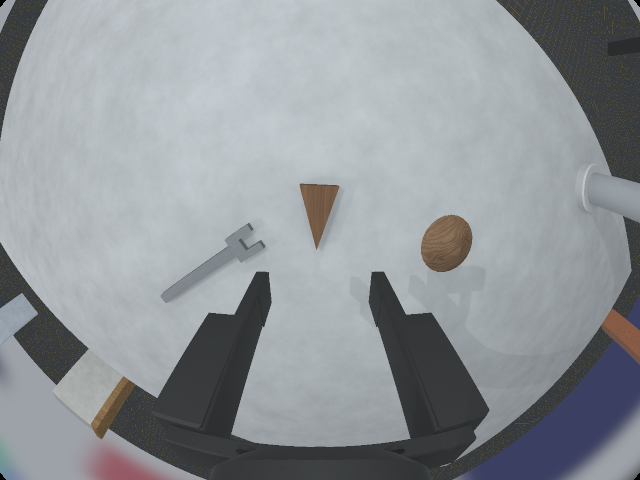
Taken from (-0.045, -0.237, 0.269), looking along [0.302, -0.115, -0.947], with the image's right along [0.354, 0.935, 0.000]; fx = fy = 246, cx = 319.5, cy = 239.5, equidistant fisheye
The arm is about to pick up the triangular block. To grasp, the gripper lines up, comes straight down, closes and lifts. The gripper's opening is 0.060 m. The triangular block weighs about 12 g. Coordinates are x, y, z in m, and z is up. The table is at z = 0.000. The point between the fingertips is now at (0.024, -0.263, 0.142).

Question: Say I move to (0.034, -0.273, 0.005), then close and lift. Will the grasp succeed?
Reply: Yes

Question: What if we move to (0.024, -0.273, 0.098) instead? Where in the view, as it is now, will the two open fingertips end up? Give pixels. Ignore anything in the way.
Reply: (269, 263) and (347, 263)

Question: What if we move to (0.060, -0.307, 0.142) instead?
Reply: (239, 344) and (322, 348)
